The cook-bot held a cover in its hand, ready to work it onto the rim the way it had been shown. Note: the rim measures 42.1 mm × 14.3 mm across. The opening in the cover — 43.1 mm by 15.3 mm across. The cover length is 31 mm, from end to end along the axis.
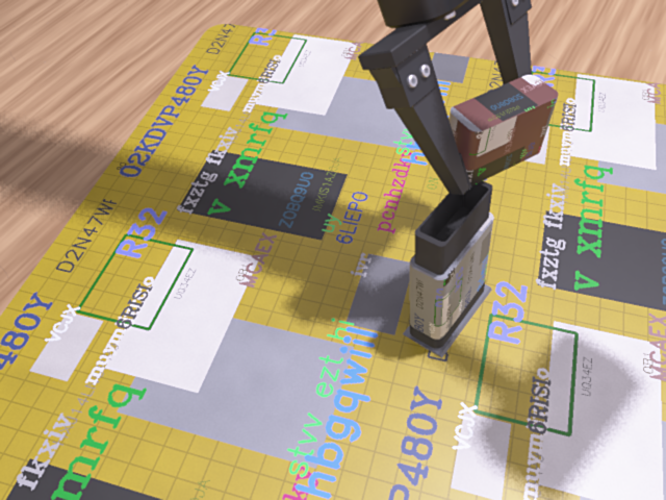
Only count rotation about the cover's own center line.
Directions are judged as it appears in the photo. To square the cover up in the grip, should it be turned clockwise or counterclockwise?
Counterclockwise
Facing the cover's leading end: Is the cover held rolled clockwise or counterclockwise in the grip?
Counterclockwise
